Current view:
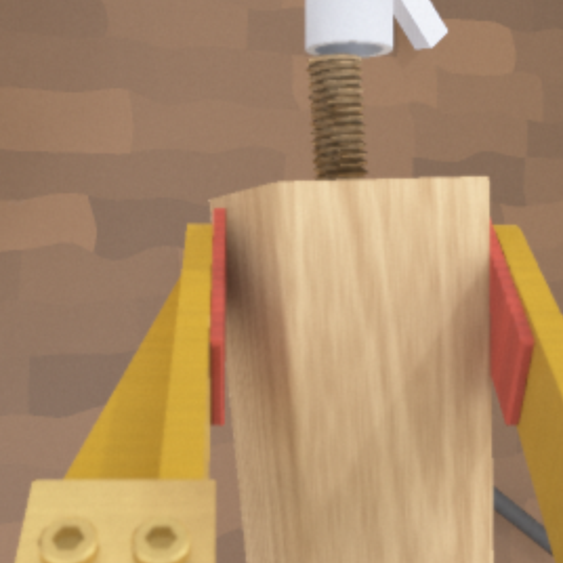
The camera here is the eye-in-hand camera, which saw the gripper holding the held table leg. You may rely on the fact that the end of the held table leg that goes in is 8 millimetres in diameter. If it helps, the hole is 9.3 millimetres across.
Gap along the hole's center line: 0.3 mm
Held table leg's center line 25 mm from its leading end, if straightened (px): (334, 237)
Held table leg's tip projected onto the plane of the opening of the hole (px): (333, 56)
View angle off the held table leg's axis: 79°
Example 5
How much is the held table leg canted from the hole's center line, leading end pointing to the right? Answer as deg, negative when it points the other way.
-3
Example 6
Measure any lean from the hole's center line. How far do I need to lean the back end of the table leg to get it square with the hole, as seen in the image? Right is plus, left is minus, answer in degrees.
-3°
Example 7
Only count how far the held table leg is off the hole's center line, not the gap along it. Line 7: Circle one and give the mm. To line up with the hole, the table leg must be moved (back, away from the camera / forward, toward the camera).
Forward, toward the camera, 4.4 mm
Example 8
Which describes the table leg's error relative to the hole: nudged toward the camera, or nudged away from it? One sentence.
It's nudged away from the camera.
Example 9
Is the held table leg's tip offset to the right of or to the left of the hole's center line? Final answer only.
Left
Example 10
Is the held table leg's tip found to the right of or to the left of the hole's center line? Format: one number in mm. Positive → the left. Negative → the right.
2.1
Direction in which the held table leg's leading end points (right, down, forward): [-0.05, -1.00, 0.08]
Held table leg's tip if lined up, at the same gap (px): (349, 52)
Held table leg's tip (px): (333, 59)
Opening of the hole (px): (349, 49)
